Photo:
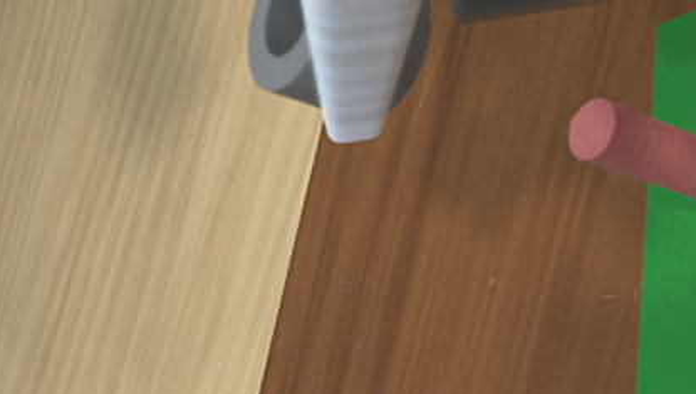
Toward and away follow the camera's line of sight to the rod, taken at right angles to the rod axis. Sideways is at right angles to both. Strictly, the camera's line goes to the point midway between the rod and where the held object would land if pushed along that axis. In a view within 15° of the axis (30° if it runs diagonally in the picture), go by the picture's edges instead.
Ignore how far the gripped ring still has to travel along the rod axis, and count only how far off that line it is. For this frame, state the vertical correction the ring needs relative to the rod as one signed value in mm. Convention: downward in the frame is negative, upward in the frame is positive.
-0.6 mm
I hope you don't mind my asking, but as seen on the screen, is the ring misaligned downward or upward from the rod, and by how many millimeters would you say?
Upward, 0.6 mm
